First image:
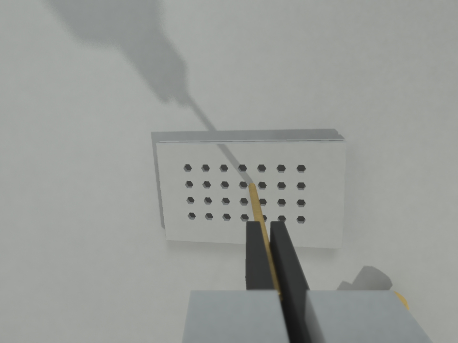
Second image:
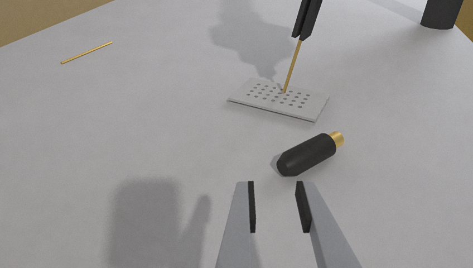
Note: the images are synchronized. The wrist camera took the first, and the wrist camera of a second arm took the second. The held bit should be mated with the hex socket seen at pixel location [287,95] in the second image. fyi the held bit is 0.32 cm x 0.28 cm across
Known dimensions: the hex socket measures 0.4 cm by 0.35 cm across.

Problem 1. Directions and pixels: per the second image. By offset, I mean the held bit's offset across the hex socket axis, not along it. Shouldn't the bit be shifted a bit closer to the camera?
Yes
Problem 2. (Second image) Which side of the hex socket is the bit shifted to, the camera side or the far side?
The far side, 2 mm.
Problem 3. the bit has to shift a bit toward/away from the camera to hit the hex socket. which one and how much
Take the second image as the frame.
toward, 2 mm
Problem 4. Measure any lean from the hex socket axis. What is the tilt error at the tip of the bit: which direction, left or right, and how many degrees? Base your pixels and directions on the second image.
Left, 11.3°
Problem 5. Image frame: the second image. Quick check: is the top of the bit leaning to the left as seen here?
No.
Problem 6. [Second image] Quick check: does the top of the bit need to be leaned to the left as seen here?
Yes.
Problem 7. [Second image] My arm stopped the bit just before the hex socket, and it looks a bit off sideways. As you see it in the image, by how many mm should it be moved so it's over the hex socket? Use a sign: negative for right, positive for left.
-4 mm
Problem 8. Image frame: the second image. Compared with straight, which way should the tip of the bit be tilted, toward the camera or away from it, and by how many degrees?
Toward the camera, 3.1°
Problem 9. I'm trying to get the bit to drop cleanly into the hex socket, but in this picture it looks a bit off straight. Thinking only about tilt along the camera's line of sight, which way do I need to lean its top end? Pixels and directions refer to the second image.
Away from the camera
